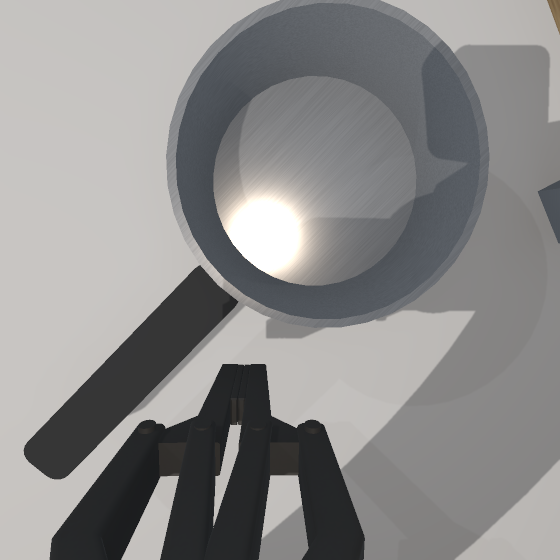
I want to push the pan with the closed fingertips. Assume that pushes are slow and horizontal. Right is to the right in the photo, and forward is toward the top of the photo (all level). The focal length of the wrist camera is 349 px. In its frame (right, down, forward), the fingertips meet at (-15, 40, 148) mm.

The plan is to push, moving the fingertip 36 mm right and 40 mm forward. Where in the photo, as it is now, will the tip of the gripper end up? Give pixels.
(330, 281)

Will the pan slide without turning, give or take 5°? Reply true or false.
false

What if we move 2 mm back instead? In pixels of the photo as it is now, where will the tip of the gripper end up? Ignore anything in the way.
(244, 379)

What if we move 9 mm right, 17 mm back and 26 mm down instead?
(265, 385)
